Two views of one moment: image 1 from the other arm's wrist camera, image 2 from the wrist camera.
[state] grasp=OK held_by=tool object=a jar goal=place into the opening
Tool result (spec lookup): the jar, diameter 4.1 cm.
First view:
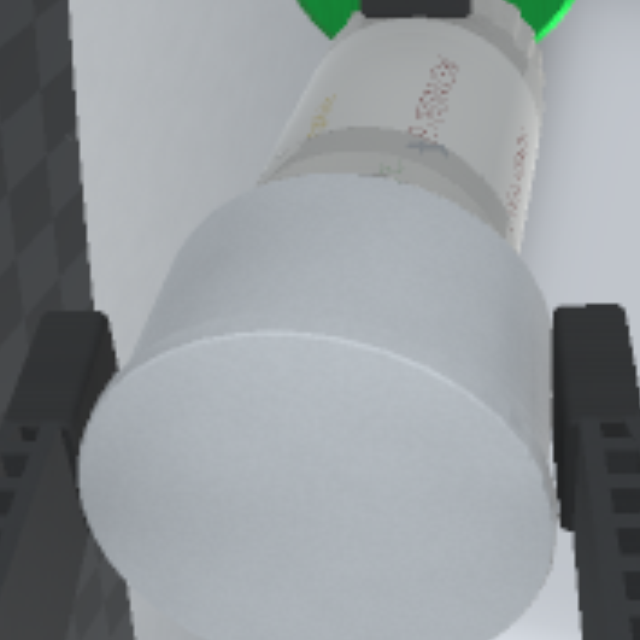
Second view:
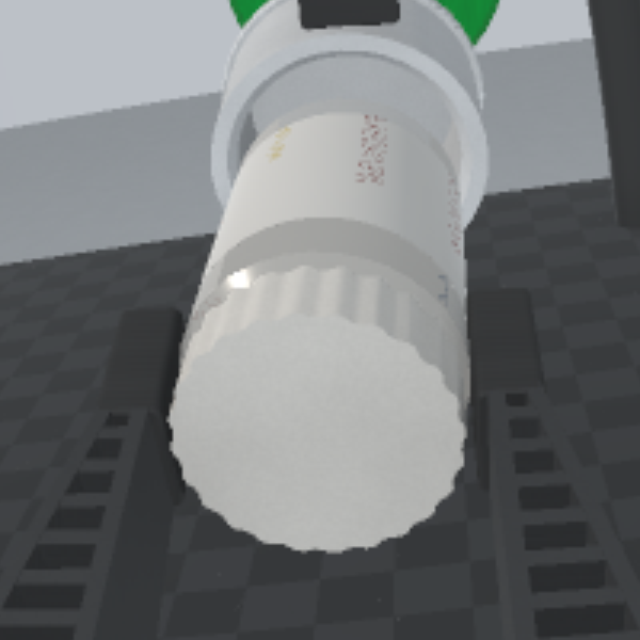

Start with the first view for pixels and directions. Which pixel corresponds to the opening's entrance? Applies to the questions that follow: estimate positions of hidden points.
(355, 344)
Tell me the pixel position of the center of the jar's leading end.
(366, 284)
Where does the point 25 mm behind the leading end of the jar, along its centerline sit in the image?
(396, 196)
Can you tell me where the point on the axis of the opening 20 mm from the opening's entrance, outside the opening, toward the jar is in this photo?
(375, 259)
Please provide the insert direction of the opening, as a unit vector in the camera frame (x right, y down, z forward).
[-0.09, 0.57, -0.81]
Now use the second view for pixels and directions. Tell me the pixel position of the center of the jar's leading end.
(348, 199)
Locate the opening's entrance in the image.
(349, 165)
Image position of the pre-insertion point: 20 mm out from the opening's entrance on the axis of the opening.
(346, 214)
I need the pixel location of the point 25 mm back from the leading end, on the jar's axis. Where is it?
(339, 265)
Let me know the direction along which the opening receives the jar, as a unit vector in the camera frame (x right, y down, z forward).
[-0.05, -0.51, 0.86]
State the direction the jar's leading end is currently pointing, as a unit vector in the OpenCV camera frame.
[-0.01, -0.48, 0.88]
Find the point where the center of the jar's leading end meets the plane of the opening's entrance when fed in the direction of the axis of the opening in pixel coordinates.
(349, 166)
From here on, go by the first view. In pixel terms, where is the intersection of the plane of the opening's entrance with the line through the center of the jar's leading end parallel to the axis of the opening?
(352, 343)
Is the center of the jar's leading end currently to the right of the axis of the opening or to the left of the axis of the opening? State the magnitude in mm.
left, 0.4 mm
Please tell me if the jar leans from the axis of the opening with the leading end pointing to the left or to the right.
left
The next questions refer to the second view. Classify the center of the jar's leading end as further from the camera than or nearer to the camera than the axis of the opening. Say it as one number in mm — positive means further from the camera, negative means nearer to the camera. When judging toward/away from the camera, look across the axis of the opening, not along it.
0.4
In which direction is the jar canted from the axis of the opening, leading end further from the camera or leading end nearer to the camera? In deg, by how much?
further, 2.2°
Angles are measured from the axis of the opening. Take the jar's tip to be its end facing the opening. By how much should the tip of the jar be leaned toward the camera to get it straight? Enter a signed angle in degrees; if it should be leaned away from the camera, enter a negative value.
2.2°
